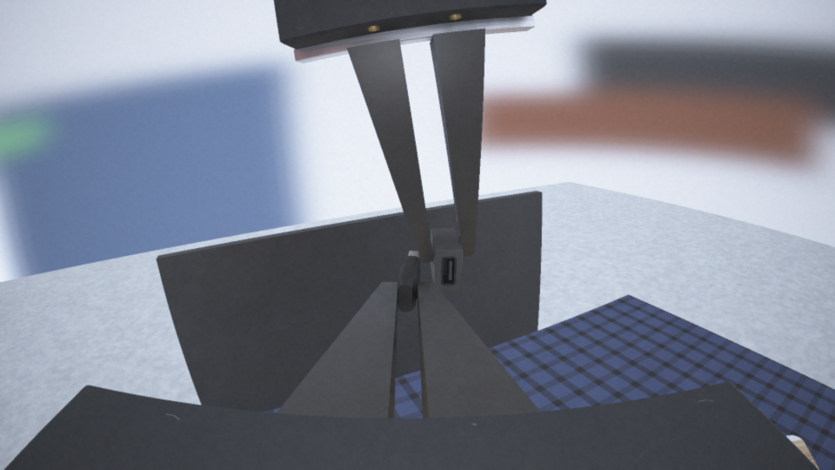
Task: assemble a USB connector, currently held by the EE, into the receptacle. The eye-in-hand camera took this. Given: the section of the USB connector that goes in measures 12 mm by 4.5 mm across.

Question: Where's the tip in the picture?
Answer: [414, 262]

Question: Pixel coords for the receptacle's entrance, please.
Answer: [448, 271]

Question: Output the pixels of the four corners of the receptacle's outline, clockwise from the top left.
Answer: [443, 258], [454, 258], [453, 283], [443, 283]

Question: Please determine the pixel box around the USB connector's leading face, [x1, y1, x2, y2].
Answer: [409, 250, 419, 274]

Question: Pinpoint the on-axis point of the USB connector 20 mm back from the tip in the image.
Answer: [410, 278]

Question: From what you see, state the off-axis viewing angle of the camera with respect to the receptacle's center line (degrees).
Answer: 21

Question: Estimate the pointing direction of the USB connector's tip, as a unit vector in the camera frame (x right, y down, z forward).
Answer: [0.08, -0.27, 0.96]

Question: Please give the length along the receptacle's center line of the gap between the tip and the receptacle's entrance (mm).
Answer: 0

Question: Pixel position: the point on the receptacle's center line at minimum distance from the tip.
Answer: [448, 271]

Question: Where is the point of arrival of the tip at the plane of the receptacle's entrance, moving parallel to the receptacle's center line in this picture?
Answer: [414, 262]

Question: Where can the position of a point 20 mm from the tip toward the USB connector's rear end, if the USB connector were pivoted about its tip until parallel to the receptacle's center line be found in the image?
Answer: [415, 278]

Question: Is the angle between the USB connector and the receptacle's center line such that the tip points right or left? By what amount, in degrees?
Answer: 6° right

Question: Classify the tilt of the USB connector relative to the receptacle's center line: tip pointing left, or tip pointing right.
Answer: right

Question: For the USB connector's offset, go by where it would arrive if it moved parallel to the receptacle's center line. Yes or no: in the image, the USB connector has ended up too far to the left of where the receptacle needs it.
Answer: Yes

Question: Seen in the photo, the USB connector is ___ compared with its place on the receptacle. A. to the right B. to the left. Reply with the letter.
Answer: B

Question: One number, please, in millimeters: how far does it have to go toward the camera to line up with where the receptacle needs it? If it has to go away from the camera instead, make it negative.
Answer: -7 mm

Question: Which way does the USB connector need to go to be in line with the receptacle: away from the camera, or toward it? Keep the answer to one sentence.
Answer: It needs to go away from the camera.

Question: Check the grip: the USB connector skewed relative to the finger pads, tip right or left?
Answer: right
